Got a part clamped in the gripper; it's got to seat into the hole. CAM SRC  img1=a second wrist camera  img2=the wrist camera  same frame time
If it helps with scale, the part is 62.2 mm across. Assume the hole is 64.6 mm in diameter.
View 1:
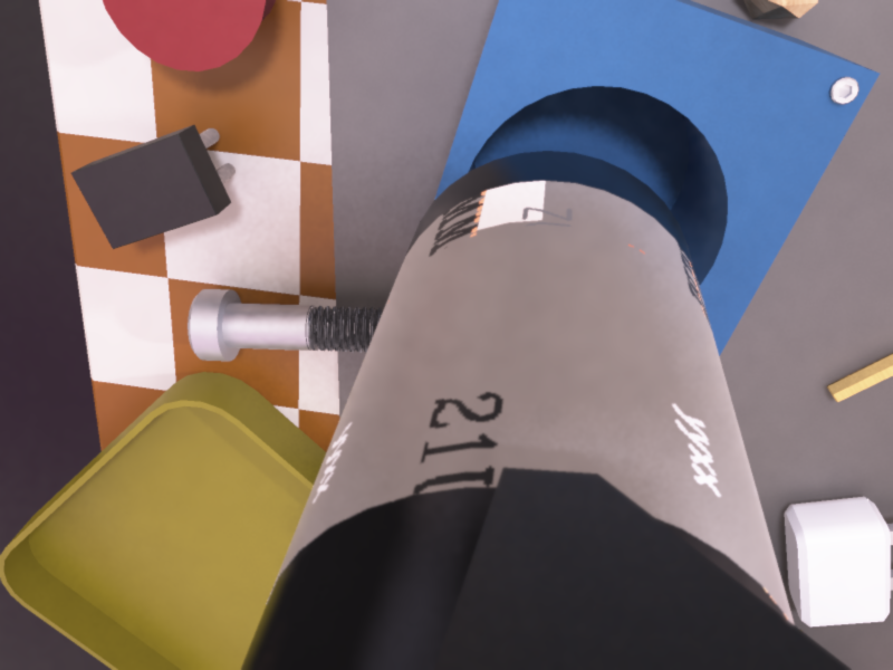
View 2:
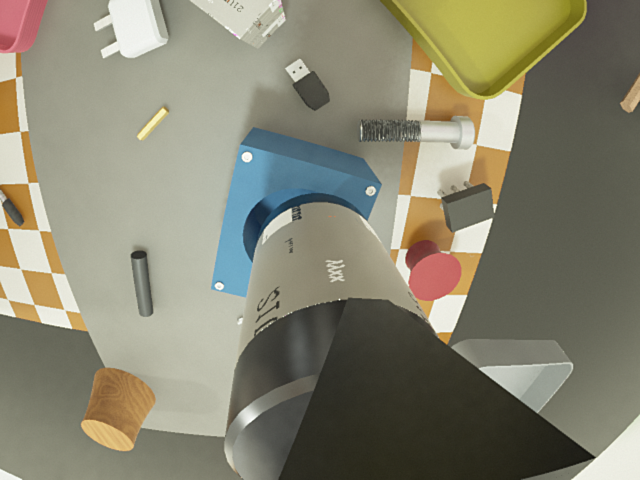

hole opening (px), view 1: [590, 222]
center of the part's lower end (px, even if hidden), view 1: [545, 283]
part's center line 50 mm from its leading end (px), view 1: [536, 423]
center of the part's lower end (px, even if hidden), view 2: [315, 248]
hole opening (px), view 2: [295, 238]
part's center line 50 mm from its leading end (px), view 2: [324, 299]
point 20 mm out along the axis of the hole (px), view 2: [295, 255]
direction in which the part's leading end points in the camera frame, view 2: [-0.09, -0.39, 0.92]
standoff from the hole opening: 24 mm
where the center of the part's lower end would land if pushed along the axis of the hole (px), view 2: [313, 228]
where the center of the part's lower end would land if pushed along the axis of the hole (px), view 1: [544, 245]
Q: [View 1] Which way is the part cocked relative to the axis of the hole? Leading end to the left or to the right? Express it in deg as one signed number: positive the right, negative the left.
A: 2
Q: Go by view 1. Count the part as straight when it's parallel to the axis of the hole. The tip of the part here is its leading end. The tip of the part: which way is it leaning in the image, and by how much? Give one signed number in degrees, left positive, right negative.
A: -2°
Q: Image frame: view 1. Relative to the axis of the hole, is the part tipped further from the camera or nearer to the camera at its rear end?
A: further
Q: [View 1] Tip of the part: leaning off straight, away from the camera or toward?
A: Toward
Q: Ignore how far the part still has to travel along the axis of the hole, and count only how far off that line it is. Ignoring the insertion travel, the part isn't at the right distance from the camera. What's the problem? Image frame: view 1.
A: It's too far from the camera.
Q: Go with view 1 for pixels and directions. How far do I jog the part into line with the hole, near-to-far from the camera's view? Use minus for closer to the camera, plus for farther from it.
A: -5 mm
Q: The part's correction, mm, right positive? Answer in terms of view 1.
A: 11 mm
